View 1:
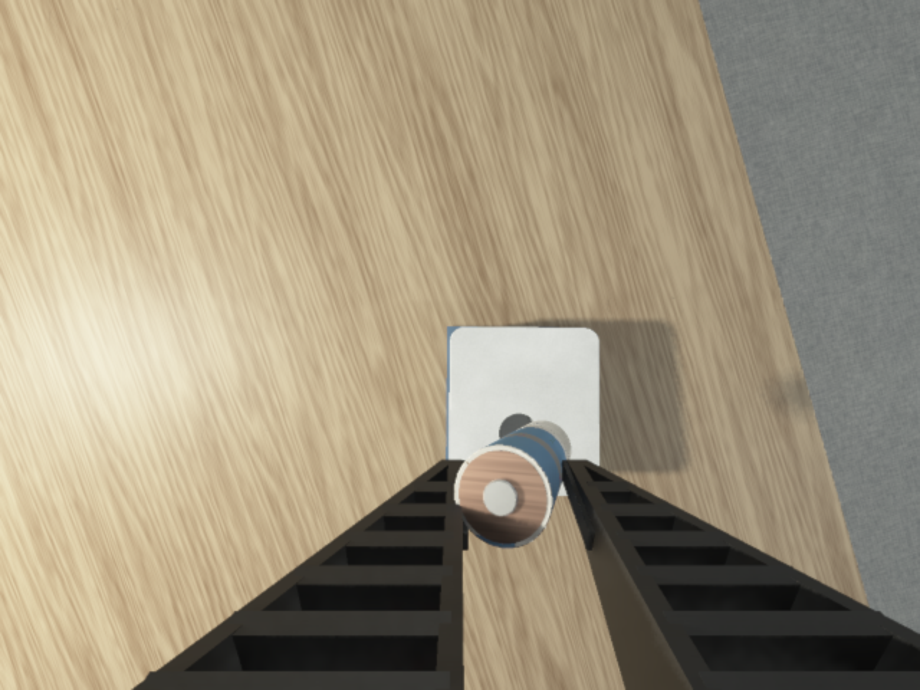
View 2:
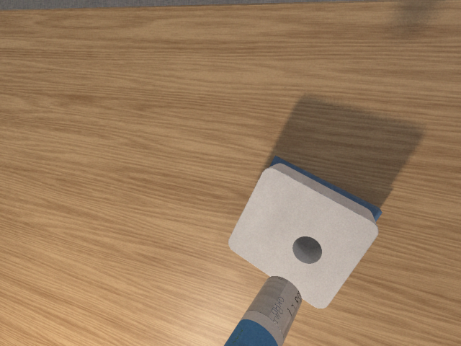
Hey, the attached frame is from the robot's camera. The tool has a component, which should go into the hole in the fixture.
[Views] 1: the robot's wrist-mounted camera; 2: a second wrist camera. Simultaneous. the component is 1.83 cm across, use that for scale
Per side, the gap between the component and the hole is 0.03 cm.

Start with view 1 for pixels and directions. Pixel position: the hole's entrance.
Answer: (518, 433)
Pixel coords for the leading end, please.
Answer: (543, 447)
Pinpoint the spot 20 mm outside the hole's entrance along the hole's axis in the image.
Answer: (525, 442)
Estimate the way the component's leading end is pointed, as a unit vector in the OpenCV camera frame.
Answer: [0.31, 0.10, 0.94]
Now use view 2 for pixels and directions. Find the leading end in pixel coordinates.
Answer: (283, 291)
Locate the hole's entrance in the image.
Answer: (306, 250)
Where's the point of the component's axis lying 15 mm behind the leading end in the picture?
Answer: (269, 316)
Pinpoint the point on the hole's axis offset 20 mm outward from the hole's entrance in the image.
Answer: (303, 263)
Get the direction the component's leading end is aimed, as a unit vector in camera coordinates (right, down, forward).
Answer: [0.55, -0.35, 0.76]
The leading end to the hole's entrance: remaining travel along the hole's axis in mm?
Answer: 56 mm
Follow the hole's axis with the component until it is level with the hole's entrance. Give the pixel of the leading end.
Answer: (299, 245)
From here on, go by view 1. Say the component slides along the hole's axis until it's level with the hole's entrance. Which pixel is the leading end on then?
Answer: (518, 421)
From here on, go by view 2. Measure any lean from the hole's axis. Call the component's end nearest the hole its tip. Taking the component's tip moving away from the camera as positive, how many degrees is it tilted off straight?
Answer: -17.1°
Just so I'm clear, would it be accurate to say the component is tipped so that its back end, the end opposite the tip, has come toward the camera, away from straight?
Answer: No
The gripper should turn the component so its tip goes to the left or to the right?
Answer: So the tip goes to the left.
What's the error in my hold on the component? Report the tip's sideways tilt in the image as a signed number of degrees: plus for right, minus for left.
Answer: 7.7°
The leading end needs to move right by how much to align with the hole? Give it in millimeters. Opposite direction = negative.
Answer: 5
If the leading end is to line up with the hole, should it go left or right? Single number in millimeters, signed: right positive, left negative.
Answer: 5
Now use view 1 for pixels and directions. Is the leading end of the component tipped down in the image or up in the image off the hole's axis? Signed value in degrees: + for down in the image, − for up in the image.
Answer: 4.1
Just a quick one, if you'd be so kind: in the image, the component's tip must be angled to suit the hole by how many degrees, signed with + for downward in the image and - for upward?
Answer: -4.1°
